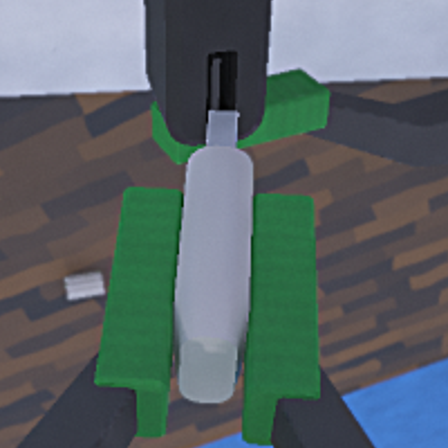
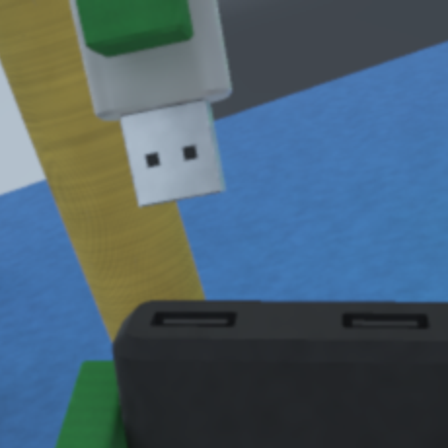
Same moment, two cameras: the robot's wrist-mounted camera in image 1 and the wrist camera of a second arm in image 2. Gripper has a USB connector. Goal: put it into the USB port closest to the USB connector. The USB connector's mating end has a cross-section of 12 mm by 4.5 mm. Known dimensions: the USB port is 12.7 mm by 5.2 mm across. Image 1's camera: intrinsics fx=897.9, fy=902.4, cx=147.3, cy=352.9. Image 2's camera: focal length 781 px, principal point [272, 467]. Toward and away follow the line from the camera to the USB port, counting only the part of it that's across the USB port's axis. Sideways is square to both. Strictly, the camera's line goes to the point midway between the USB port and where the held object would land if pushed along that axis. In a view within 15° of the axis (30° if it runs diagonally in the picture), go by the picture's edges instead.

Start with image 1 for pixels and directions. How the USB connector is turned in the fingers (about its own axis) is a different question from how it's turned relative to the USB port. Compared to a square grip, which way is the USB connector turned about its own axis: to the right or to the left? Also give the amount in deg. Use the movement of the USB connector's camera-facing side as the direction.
0.0°
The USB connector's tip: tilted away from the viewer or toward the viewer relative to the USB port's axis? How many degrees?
Toward, 2.2°
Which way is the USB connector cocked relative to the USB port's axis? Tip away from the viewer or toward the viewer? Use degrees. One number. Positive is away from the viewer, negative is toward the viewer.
-2.2
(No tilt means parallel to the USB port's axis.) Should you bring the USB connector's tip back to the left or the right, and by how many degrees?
The left, 18.1°
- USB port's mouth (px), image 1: [221, 87]
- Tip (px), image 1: [221, 141]
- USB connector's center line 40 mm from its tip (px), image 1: [209, 338]
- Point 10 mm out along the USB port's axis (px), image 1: [236, 114]
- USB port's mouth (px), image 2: [194, 319]
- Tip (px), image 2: [183, 199]
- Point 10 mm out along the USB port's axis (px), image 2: [188, 254]
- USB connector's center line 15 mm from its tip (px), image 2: [160, 84]
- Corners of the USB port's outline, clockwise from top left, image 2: [155, 311], [237, 312], [234, 327], [148, 326]
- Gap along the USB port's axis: 17 mm
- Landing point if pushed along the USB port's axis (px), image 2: [192, 307]
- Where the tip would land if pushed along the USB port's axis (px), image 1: [199, 94]
